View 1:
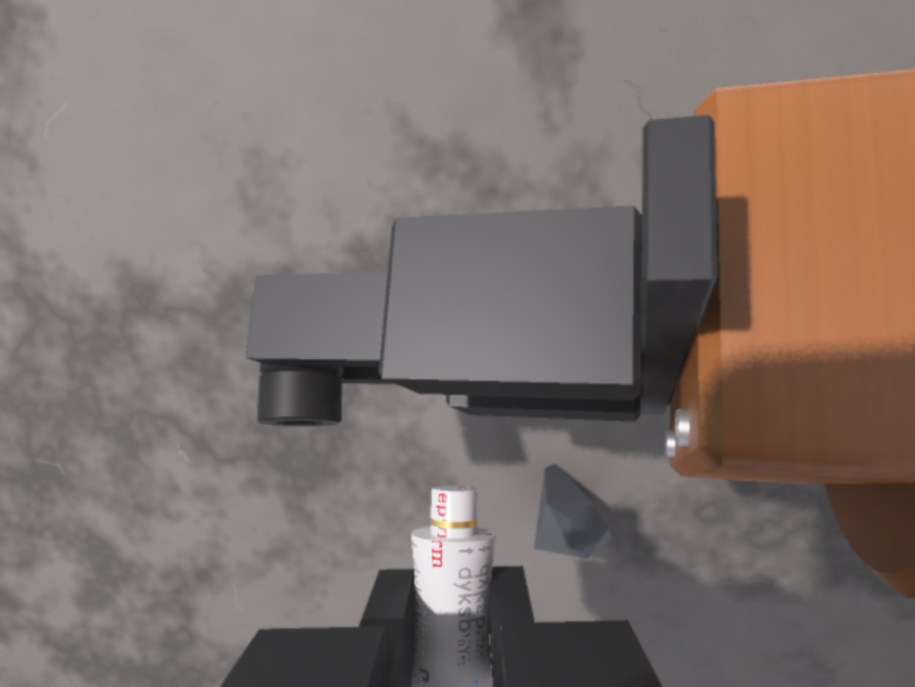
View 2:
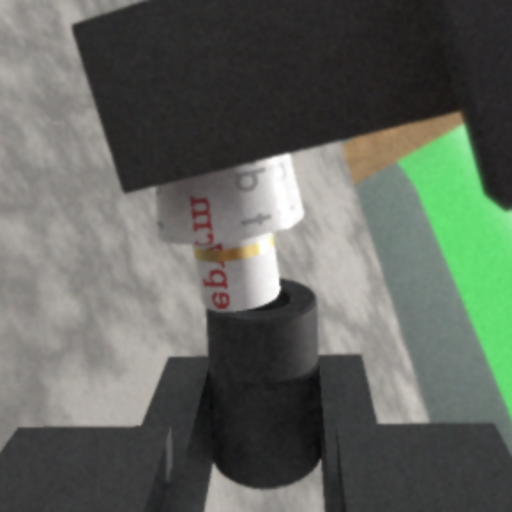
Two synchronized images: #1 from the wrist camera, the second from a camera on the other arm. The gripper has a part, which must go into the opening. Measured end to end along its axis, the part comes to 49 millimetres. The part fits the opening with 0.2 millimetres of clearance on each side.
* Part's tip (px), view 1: [454, 488]
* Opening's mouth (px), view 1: [299, 423]
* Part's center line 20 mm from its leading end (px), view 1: [452, 610]
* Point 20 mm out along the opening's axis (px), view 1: [295, 535]
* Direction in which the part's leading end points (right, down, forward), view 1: [0.02, -0.99, 0.10]
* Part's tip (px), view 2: [240, 297]
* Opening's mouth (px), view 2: [261, 297]
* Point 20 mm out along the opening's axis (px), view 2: [255, 154]
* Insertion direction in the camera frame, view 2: [0.04, 0.99, 0.13]
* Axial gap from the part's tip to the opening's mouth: 12.3 mm
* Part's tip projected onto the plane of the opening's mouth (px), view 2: [245, 415]
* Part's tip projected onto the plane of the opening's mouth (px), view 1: [453, 416]
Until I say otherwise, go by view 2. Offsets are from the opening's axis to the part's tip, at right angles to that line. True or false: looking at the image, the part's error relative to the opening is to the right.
False
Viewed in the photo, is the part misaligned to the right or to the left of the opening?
Left
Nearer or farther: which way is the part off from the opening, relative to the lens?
Nearer
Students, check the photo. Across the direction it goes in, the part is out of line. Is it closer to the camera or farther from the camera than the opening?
Closer
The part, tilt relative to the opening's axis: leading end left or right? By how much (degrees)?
6 degrees right
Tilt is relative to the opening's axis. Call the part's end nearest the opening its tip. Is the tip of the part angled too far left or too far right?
Too far right
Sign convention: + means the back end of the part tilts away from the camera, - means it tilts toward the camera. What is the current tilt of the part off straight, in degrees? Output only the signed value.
+4
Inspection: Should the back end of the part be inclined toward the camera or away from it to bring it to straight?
The back end should be inclined 4° toward the camera.
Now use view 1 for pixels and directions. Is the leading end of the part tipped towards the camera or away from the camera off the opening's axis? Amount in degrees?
7 degrees towards
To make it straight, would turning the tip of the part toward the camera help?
No
